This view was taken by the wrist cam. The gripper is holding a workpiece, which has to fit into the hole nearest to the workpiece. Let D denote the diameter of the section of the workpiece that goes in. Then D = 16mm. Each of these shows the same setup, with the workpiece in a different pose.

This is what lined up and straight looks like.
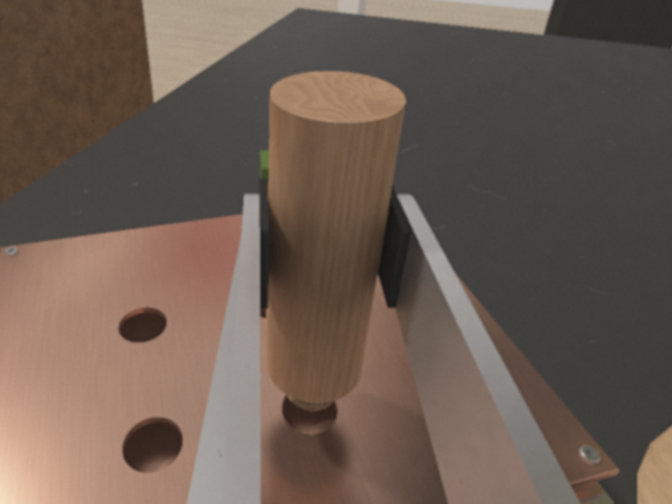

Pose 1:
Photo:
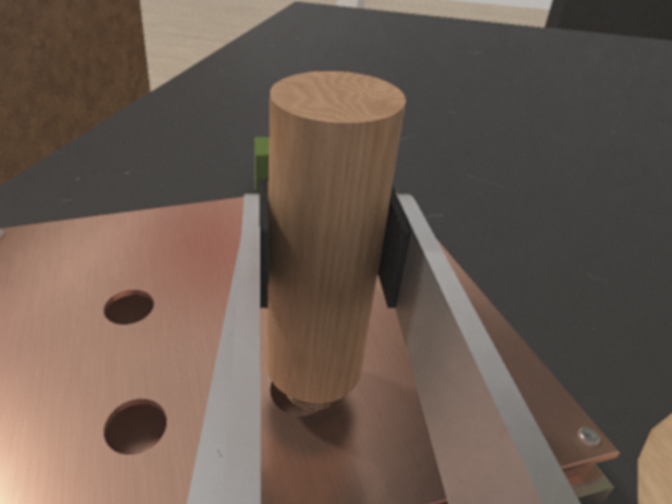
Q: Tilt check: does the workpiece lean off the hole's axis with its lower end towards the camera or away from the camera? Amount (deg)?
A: 0 degrees
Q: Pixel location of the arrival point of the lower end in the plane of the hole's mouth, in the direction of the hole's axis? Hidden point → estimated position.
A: (311, 389)
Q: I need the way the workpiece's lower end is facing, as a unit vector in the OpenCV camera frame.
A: [-0.01, 0.84, 0.55]

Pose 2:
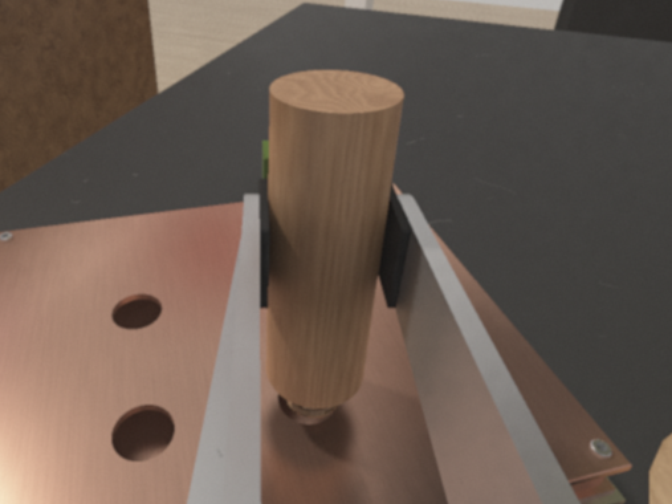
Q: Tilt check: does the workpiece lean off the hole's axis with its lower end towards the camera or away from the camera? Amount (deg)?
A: 3 degrees towards
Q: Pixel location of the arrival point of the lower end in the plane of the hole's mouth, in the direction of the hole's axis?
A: (311, 400)
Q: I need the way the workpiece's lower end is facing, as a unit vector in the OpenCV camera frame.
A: [-0.01, 0.86, 0.50]

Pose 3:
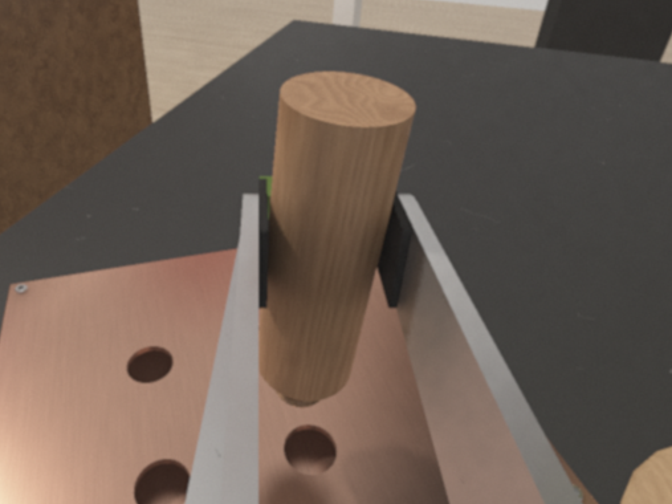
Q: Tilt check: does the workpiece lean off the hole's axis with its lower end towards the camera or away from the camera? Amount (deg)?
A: 0 degrees
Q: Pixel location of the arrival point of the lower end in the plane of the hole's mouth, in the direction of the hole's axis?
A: (295, 441)
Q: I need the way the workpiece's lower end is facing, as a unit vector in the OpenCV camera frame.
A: [-0.07, 0.82, 0.56]

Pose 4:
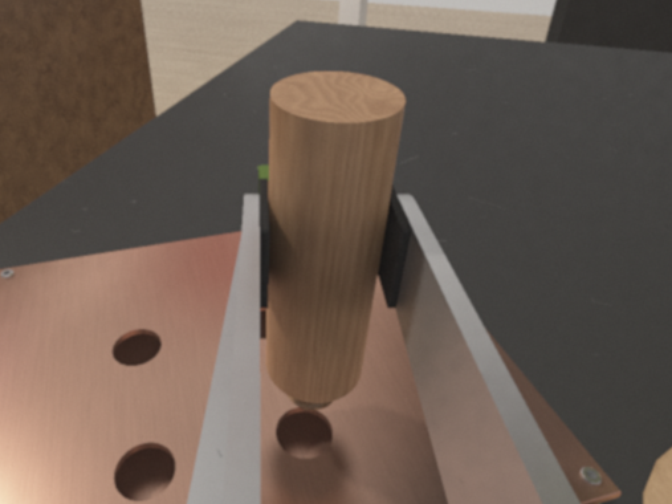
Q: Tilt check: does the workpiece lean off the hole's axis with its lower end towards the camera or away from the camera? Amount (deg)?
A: 1 degree away
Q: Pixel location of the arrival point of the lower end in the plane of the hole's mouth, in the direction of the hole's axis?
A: (309, 416)
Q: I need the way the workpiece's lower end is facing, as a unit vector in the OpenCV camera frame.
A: [-0.01, 0.84, 0.55]

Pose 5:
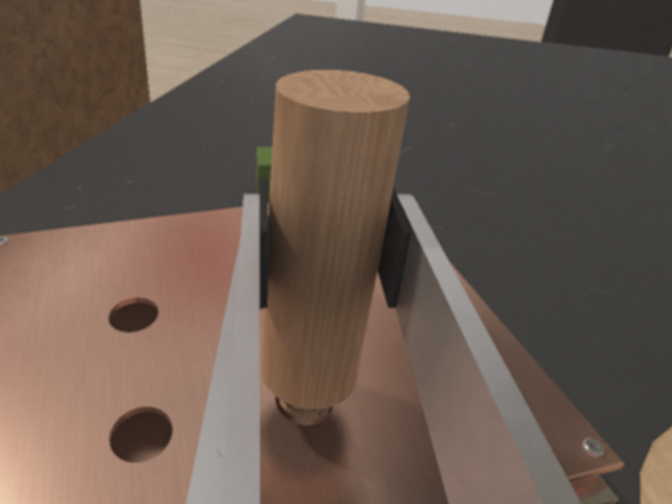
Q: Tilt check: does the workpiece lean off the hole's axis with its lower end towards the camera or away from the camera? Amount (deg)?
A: 3 degrees towards
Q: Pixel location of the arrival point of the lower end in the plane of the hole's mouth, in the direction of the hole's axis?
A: (304, 404)
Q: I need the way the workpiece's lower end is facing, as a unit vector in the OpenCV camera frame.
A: [-0.05, 0.87, 0.49]
